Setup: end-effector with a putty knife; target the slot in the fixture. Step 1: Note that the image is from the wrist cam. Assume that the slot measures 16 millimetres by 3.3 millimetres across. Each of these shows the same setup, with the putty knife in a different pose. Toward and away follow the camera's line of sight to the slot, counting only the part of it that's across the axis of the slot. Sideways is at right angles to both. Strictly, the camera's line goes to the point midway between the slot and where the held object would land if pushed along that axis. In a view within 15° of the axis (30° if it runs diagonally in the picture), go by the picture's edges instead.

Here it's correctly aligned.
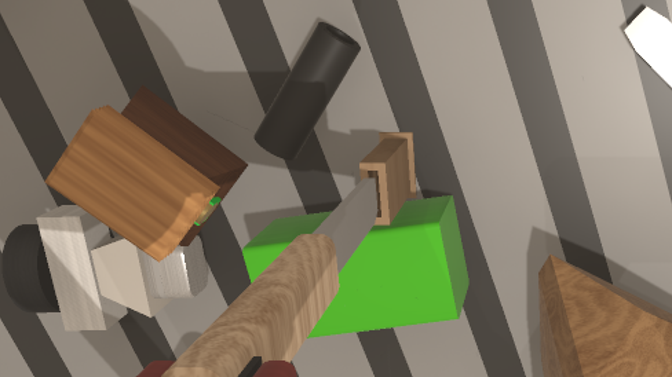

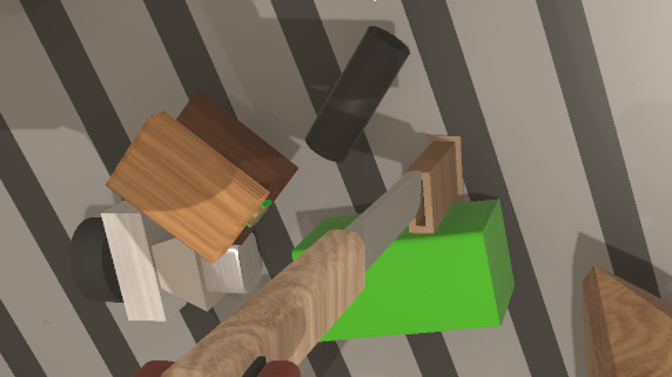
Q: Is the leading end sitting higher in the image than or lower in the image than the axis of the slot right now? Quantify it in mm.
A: Higher, 5.6 mm
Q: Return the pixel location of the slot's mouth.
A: (419, 203)
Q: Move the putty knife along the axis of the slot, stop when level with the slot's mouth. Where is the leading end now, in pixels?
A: (419, 187)
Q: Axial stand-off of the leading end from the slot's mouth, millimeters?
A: 0.3 mm

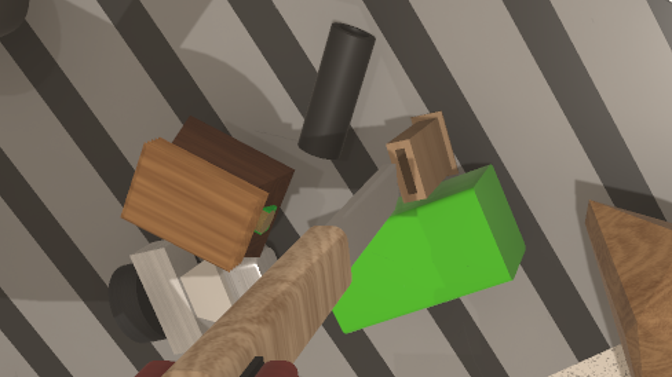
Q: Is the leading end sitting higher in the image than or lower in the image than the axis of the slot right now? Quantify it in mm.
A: Higher, 0.2 mm
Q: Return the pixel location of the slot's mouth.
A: (406, 171)
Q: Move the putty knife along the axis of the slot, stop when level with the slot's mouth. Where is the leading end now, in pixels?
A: (405, 171)
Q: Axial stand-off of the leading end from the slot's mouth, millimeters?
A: 11.8 mm

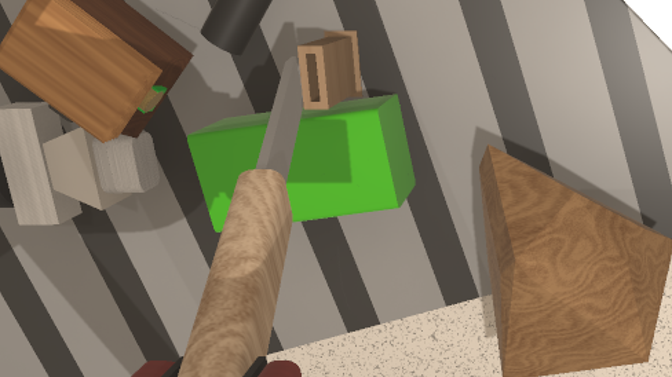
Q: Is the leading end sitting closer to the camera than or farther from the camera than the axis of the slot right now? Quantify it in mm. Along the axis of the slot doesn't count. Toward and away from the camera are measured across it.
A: Closer, 5.7 mm
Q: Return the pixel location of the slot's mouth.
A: (313, 77)
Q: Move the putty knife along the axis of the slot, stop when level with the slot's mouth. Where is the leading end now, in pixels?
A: (323, 62)
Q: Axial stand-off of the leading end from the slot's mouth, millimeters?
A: 29.3 mm

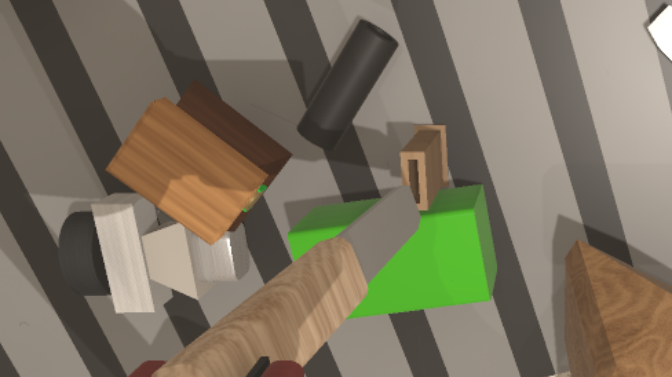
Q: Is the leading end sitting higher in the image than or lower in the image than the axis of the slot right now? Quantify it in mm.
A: Lower, 2.2 mm
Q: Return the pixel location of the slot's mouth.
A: (414, 181)
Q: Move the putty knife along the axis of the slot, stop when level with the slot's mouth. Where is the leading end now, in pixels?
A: (422, 187)
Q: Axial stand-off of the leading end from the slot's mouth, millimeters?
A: 17.9 mm

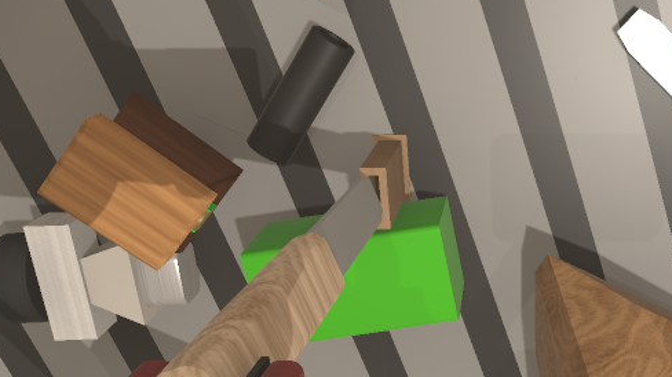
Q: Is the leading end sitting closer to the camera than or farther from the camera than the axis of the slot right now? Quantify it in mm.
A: Closer, 1.4 mm
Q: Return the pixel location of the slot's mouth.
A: (375, 198)
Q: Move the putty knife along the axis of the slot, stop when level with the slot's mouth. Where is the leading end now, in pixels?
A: (374, 194)
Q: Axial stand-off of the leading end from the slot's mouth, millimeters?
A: 0.4 mm

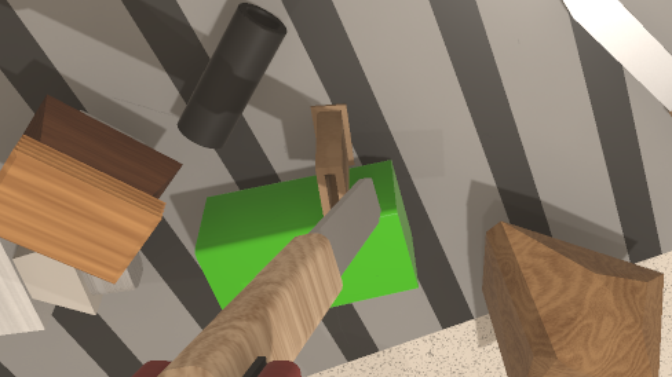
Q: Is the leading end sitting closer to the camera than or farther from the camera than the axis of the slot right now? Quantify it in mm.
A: Closer, 1.8 mm
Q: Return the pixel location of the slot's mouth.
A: (333, 195)
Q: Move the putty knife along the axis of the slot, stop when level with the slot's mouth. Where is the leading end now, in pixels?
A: (374, 189)
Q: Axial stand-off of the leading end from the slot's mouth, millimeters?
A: 2.9 mm

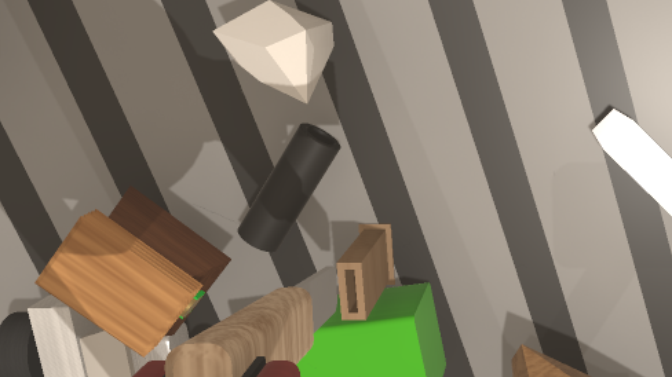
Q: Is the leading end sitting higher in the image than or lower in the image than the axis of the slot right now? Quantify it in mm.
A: Higher, 3.7 mm
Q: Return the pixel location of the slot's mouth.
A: (351, 291)
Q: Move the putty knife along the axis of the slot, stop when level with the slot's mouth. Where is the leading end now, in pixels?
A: (338, 281)
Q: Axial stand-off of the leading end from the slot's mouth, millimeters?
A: 4.2 mm
